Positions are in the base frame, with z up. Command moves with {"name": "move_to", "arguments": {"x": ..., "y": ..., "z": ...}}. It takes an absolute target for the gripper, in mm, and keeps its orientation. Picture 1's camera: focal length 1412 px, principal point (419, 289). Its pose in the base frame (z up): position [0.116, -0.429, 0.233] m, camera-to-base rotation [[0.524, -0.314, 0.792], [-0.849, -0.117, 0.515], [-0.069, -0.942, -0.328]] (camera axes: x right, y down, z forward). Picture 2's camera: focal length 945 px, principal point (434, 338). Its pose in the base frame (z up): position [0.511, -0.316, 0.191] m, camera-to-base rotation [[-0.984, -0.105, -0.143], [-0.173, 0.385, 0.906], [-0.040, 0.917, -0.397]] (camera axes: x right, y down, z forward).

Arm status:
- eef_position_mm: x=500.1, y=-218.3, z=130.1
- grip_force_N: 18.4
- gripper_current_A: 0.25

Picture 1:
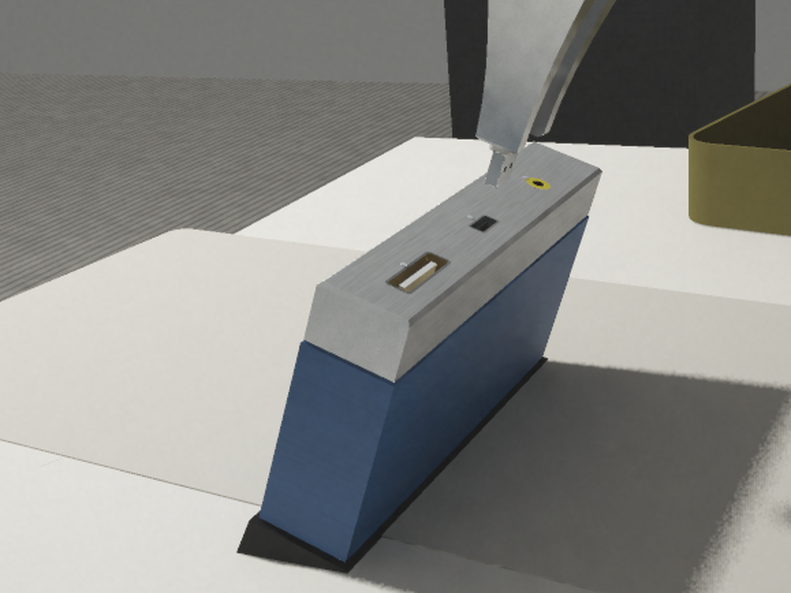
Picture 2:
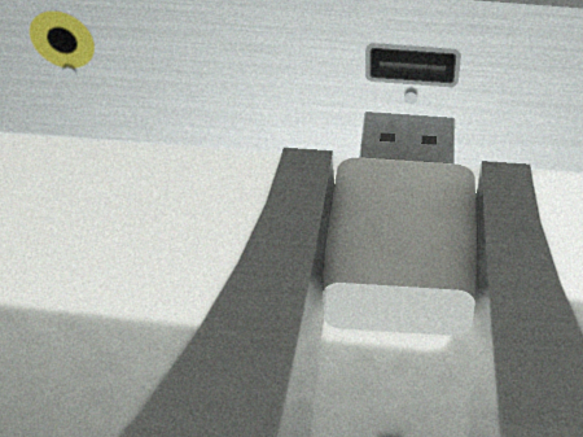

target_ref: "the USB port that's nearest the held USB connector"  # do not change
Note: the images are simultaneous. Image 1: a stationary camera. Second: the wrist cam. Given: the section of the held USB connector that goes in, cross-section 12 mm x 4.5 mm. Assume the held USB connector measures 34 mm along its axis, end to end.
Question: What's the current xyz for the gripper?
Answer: x=500.1, y=-218.3, z=130.1
